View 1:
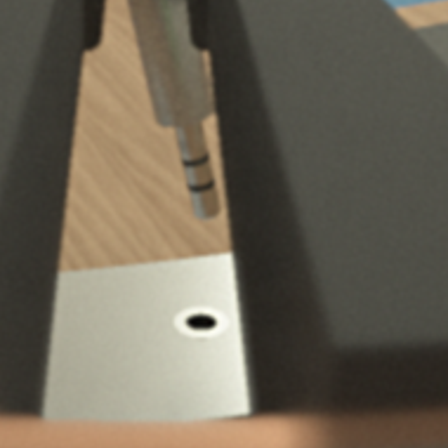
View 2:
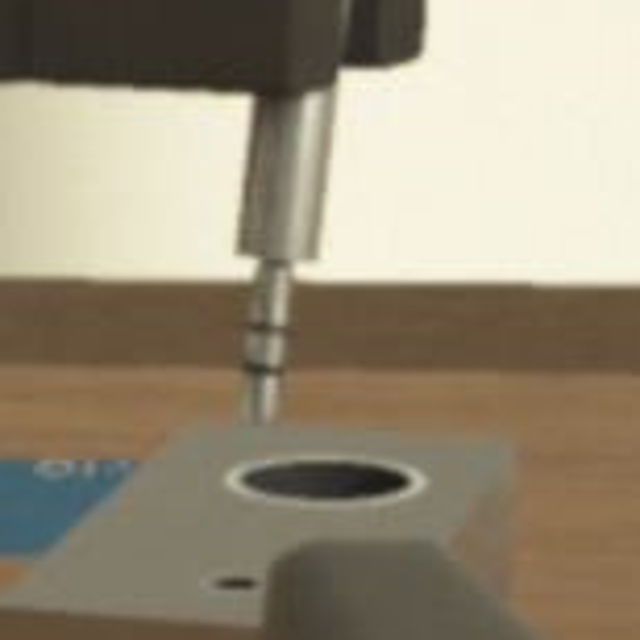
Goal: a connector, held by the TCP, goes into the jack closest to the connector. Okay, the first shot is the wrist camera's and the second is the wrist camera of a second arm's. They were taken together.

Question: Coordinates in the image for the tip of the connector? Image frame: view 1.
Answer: [208, 215]

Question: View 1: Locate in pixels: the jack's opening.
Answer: [201, 322]

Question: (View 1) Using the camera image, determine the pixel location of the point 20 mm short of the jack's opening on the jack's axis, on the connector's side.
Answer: [204, 184]

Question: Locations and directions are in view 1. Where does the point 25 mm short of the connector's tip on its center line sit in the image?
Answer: [165, 27]

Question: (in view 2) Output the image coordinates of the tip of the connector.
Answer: [257, 424]

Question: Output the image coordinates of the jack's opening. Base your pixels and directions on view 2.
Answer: [236, 584]

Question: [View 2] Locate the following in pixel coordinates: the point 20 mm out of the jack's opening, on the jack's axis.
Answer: [241, 360]

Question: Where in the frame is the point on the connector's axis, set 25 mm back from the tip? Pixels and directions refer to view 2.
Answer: [290, 130]

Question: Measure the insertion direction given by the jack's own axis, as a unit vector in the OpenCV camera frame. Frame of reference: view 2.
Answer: [0.03, 0.95, 0.31]

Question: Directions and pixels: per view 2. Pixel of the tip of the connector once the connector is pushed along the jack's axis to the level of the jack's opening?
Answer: [253, 588]

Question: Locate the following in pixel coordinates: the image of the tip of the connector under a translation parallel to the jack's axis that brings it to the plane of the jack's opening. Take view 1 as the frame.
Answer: [205, 314]

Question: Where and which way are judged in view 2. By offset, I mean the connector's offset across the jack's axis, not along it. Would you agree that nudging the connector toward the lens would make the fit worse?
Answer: Yes

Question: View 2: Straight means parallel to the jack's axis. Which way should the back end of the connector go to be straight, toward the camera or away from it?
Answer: Toward the camera, by 11.1°.

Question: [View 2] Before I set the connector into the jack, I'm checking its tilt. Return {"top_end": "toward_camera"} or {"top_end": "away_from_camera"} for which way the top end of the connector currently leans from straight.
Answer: {"top_end": "away_from_camera"}

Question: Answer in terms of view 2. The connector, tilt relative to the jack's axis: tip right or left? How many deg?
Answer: left, 5.3 deg

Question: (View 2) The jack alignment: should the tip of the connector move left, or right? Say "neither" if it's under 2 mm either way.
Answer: neither

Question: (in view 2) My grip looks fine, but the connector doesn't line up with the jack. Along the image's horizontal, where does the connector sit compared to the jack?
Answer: To the right of it.

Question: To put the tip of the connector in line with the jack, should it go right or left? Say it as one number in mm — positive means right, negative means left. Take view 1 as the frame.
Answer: -0.5
